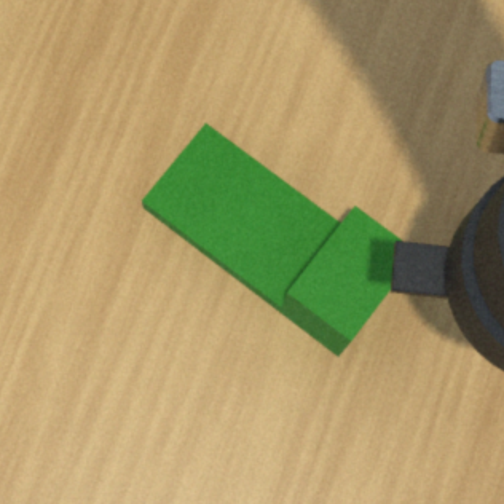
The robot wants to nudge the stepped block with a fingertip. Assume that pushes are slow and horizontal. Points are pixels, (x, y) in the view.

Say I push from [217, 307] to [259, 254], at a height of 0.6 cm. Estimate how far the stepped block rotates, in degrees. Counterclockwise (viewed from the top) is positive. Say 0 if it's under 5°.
-18
